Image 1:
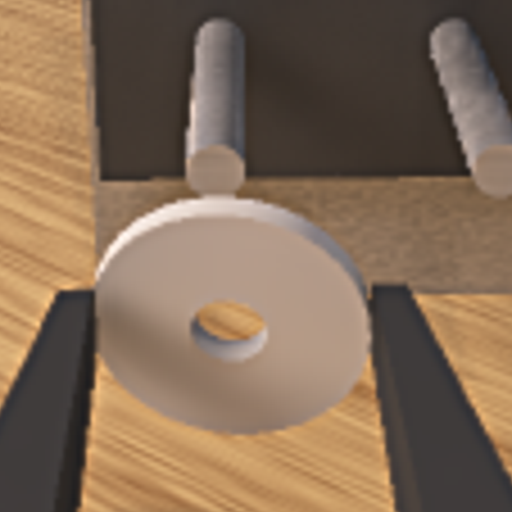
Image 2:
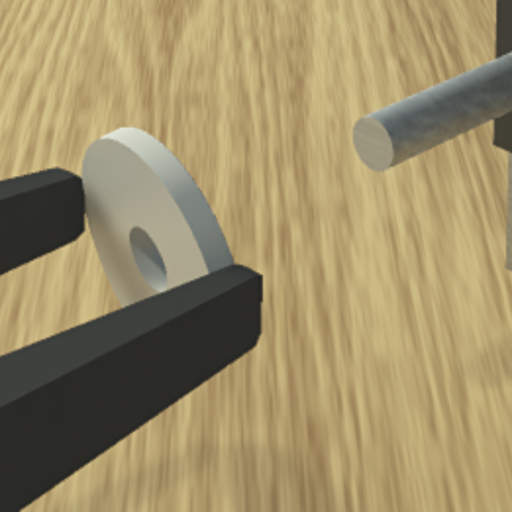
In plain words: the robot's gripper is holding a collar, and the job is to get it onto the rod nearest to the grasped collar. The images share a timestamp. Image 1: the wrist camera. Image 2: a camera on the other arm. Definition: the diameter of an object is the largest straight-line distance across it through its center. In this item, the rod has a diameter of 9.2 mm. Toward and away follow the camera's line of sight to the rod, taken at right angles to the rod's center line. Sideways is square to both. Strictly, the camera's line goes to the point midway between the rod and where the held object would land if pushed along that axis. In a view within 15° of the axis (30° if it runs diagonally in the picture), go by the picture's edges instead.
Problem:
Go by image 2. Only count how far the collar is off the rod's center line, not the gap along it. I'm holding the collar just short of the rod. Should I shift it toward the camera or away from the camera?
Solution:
I should shift it away from the camera.
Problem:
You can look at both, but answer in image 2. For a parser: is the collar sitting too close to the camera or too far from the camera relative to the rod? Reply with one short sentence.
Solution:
It is too close to the camera.
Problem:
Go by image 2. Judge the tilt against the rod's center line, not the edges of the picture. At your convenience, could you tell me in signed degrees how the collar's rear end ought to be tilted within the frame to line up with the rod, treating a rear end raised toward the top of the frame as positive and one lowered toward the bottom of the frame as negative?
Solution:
+3°
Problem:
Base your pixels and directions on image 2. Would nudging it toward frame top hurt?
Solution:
No
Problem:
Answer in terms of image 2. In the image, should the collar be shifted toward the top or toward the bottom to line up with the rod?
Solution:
Toward the top
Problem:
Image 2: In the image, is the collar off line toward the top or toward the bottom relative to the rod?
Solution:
Toward the bottom
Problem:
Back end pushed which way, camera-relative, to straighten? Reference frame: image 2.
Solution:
Toward the camera.
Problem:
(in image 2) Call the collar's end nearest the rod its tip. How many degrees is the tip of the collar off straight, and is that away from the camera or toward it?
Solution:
10°, toward the camera
